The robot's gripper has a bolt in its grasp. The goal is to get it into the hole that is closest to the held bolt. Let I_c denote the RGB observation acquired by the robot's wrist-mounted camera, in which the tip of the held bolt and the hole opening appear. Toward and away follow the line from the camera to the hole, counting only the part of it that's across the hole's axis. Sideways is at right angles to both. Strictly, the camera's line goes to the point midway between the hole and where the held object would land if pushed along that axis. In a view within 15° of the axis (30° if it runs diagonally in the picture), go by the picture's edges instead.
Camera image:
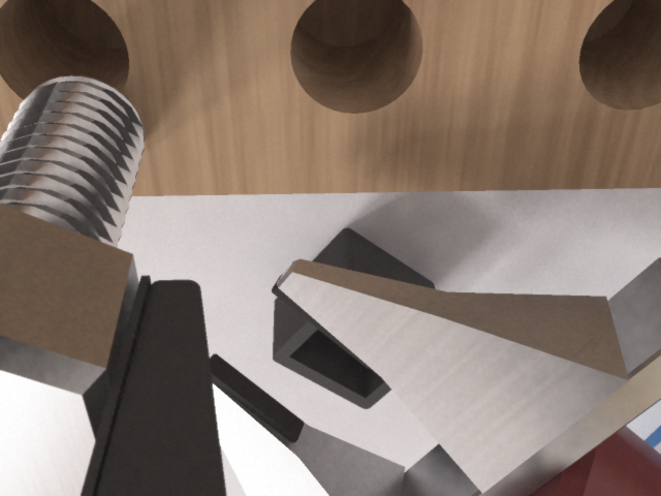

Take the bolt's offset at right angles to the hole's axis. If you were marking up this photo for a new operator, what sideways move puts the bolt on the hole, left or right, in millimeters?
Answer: Left, 8.5 mm

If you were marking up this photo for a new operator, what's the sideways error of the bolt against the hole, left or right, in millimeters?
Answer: Right, 8.5 mm

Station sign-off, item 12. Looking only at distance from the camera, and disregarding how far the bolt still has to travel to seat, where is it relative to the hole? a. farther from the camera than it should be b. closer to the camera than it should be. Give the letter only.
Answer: a

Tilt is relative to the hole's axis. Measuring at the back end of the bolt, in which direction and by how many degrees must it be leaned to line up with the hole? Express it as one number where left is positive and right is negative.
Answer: +3°

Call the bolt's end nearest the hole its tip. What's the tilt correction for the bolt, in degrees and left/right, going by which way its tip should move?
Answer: 3° right
